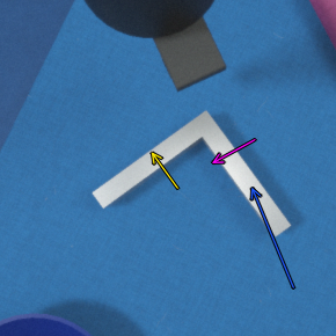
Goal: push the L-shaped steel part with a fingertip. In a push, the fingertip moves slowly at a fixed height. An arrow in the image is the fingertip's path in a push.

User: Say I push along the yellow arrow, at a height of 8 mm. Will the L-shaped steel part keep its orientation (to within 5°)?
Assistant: No.
